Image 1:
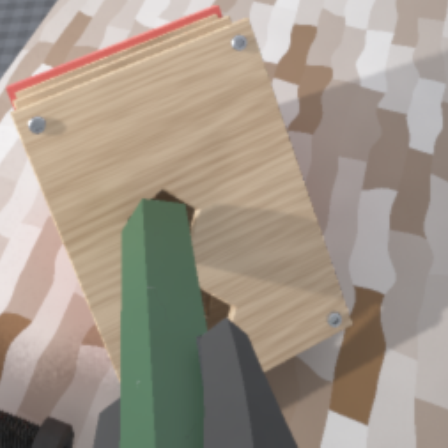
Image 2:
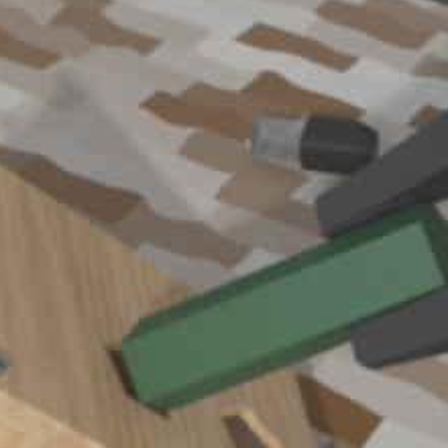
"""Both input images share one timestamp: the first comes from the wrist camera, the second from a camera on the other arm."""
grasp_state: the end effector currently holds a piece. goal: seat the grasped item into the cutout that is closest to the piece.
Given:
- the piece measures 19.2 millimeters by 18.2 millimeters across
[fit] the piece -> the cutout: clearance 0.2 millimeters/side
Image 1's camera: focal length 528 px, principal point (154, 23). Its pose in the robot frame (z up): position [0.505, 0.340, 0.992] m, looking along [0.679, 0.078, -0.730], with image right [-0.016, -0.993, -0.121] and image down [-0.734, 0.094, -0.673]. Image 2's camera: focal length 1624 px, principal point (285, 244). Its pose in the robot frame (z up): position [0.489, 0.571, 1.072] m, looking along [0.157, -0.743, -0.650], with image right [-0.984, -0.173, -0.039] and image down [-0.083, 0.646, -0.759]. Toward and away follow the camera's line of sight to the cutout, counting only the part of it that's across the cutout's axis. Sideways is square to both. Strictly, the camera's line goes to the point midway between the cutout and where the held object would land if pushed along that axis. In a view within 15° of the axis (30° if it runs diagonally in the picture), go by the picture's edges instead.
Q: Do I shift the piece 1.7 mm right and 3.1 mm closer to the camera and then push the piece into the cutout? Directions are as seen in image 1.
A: Not yet. That move goes the wrong way. Tilt the piece's rear end 14° right and 10° closer to the camera, pivoting on its tip. Twist it 25° clockwise, as seen from its rear end. Move the piece 1.7 mm right and 3.1 mm farther from the camera. Then guide it straight in.
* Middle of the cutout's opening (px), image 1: (165, 226)
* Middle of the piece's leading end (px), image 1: (157, 226)
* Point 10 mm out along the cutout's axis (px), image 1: (173, 242)
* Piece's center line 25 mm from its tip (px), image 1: (164, 299)
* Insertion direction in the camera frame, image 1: [-0.21, -0.05, 0.98]
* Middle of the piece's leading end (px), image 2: (149, 367)
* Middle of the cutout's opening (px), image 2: (145, 378)
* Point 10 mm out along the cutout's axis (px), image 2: (180, 347)
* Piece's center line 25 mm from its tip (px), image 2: (258, 323)
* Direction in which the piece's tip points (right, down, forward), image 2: [-0.85, 0.36, 0.38]
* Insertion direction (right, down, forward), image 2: [-0.72, 0.62, 0.33]
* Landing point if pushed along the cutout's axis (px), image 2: (135, 379)
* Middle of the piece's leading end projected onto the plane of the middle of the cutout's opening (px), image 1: (154, 220)
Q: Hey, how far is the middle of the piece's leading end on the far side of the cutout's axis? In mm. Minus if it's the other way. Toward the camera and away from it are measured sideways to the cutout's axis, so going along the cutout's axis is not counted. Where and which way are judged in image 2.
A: -3.4
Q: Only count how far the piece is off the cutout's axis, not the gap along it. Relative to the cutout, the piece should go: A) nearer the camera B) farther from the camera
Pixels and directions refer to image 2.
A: B
